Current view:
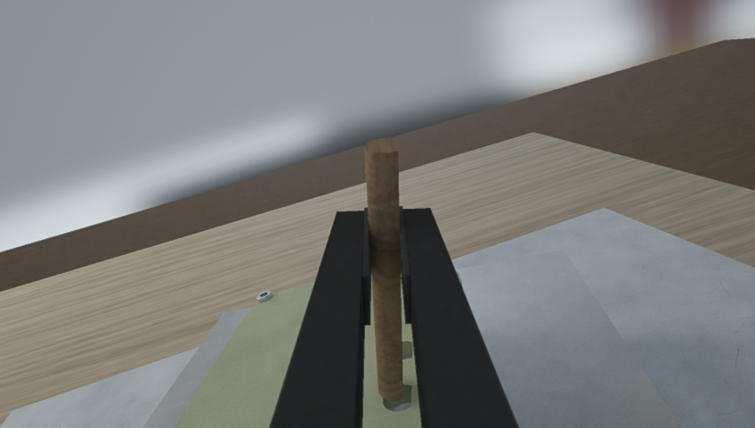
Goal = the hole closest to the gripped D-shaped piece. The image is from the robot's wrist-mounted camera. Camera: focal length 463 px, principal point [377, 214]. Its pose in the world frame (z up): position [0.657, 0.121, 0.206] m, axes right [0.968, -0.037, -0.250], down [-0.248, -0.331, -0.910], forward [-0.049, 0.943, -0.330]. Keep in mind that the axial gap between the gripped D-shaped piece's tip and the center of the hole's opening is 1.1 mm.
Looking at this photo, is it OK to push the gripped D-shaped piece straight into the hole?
Not yet. Swing the gripped D-shaped piece's top 10° left and 10° farther from the camera, pivoting on its lower end. Roll it 4° clockwise, as seen from its top. Shift the gripped D-shaped piece 0.9 mm right and 2.8 mm closer to the camera. Then push it straight in.
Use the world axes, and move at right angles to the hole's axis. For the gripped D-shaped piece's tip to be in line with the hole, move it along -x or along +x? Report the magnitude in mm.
1.3 mm +x
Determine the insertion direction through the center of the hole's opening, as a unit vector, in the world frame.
[0.00, 0.00, -1.00]
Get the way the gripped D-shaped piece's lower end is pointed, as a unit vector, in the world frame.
[-0.20, 0.15, -0.97]
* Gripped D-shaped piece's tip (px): [393, 388]
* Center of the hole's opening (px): [400, 397]
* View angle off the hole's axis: 49°
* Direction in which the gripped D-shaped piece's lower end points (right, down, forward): [0.04, 0.88, 0.47]
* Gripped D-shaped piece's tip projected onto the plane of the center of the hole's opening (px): [394, 391]
